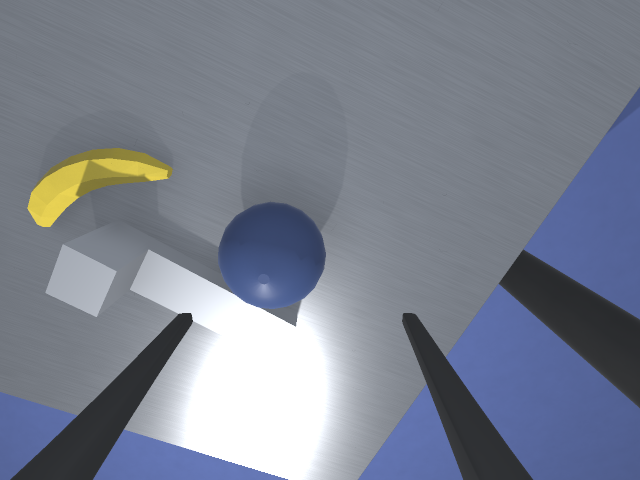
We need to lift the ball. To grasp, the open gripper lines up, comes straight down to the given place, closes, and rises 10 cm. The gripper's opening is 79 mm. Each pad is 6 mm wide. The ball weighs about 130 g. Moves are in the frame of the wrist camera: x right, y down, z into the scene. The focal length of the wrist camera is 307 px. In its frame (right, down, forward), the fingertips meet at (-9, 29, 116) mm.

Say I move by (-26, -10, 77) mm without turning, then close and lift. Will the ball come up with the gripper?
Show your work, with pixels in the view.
Open fingertips: (201, 271) and (327, 271)
Their height above the table: 62 mm
Way in: clear.
The fingers overlap it by 12 mm from their tips.
They meet a corner or a slope.
That's too steep for friction to hold.
Answer: No
